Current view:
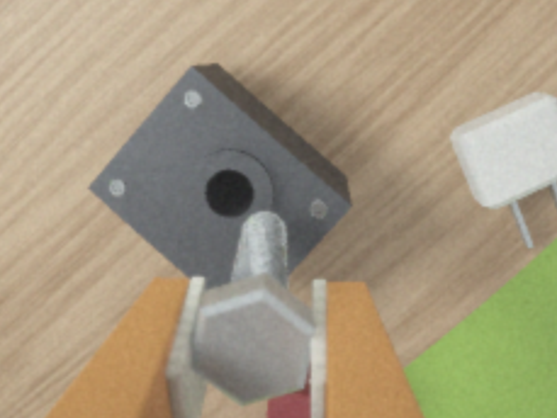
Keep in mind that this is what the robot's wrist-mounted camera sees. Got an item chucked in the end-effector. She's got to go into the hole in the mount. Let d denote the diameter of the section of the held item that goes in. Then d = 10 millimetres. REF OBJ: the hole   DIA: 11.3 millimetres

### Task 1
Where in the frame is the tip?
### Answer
[264, 232]

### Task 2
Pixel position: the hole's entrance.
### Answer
[229, 193]

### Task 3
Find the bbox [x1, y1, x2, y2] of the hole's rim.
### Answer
[204, 169, 254, 217]

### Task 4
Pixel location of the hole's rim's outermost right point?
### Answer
[254, 194]

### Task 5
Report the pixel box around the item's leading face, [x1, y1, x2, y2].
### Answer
[242, 211, 286, 253]

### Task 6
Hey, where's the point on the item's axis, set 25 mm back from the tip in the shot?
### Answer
[261, 265]

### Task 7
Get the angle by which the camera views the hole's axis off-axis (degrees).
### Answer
13

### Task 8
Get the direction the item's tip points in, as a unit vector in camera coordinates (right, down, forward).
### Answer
[-0.05, 0.02, 1.00]

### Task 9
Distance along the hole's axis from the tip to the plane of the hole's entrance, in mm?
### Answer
Unclear when looking along the axis: roughly 0 to 16 mm. A look from the side would help.

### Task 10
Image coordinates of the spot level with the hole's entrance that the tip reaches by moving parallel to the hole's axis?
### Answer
[266, 226]

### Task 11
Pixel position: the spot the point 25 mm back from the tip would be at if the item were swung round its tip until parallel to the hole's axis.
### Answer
[254, 264]

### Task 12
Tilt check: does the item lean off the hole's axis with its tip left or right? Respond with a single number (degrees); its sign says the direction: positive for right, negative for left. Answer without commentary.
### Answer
-3

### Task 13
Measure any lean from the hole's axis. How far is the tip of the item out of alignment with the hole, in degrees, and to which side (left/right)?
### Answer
3 degrees, left

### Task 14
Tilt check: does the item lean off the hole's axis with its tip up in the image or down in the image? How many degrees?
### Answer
0°

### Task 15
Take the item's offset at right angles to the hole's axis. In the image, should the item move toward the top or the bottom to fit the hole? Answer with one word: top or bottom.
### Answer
top

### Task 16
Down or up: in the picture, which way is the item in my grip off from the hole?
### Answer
down
